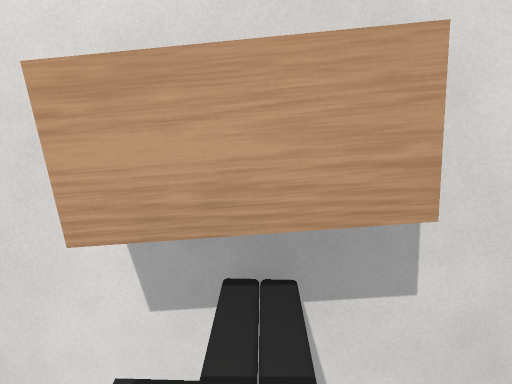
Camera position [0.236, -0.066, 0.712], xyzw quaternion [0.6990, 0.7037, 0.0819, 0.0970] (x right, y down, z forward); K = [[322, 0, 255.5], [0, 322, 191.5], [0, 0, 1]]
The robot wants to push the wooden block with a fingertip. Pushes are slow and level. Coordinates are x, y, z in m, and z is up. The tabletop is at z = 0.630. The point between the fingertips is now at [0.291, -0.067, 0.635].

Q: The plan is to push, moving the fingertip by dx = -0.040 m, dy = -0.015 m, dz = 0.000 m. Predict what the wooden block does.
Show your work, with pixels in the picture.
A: The push goes from [259, 313] to [200, 168].
In the picture, it goes mostly up.
The center of mass is at [242, 139].
The push's line passes left of the center of mass.
Pushing up, left of the center of mass, turns it clockwise.
Answer: It slides, and turns clockwise by about 15° (seen from above).
